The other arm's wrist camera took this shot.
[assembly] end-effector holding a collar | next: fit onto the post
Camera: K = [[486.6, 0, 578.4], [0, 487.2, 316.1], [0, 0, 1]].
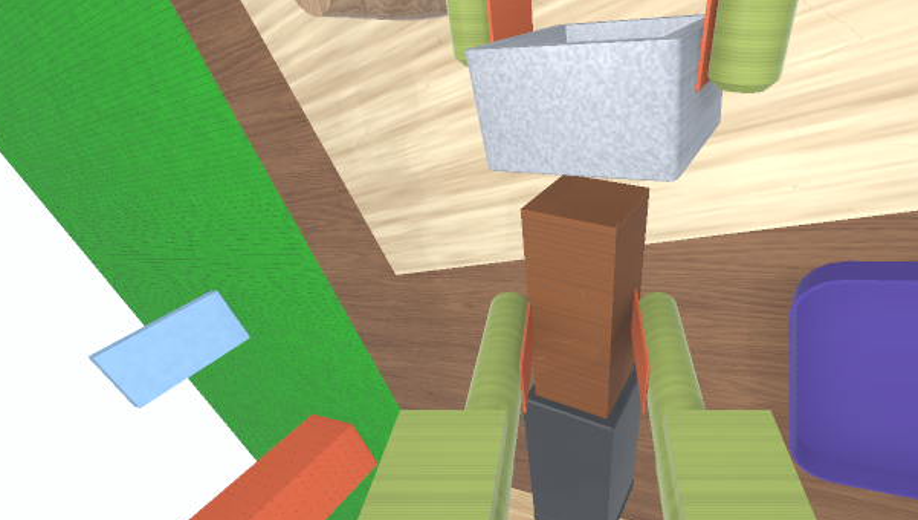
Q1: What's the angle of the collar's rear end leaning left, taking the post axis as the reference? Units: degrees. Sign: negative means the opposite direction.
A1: 5

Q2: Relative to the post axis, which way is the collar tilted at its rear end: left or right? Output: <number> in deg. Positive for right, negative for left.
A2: -5

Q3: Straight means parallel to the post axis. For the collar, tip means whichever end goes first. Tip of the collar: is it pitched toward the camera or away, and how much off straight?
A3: Toward, 2°

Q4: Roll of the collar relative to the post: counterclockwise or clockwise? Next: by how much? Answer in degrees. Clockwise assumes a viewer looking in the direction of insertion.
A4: 0 degrees

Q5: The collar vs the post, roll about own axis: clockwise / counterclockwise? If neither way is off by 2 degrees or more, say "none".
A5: none

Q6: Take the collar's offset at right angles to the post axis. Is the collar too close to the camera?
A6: Yes.
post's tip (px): (587, 197)
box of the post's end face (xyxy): [520, 173, 649, 228]
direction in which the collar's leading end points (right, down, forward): [0.09, 0.82, 0.57]
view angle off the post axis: 66 degrees
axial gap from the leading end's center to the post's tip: 17 mm
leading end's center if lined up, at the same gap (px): (588, 127)
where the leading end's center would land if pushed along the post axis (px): (608, 219)
